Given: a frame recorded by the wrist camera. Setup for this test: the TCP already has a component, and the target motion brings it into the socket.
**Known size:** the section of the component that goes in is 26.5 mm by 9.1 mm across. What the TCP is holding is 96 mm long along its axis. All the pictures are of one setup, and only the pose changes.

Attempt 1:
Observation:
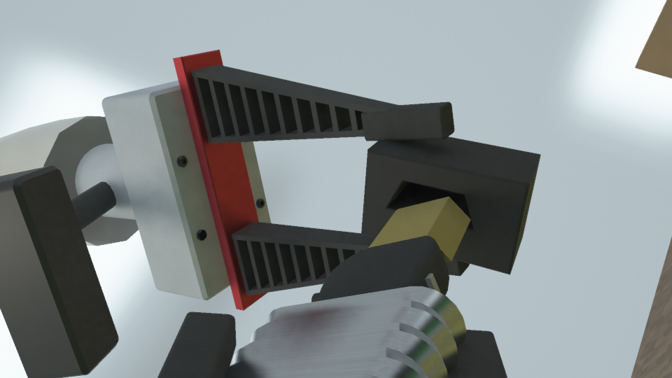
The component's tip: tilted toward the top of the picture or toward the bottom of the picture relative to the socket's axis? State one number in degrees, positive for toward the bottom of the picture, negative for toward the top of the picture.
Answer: -2
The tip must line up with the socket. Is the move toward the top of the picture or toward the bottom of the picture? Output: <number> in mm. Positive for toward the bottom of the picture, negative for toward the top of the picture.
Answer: -2.5
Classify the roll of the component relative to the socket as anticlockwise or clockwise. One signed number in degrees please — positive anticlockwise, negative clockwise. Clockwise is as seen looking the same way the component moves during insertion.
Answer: 28
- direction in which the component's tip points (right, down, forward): [0.40, -0.39, 0.83]
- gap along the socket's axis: 3.2 mm

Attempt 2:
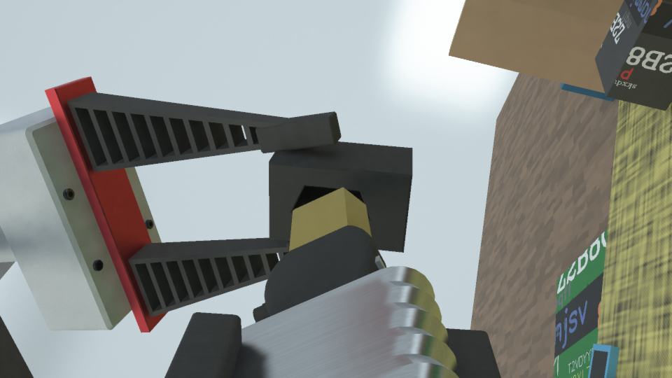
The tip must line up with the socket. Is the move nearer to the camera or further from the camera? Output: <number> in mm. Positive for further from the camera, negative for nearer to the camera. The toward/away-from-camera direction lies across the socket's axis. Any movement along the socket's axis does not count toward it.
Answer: 6.9
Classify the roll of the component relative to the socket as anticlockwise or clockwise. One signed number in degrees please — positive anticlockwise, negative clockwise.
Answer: 29
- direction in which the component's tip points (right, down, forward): [-0.04, -0.42, 0.91]
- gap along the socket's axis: 19.4 mm

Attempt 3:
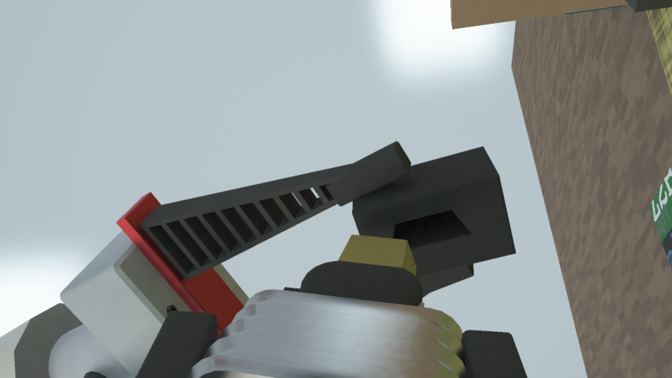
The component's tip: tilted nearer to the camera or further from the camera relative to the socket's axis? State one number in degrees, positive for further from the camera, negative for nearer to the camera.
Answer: 14
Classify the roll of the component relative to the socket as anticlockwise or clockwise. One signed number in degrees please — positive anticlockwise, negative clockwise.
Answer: -19
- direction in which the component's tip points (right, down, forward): [0.18, -0.21, 0.96]
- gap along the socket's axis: 12.0 mm
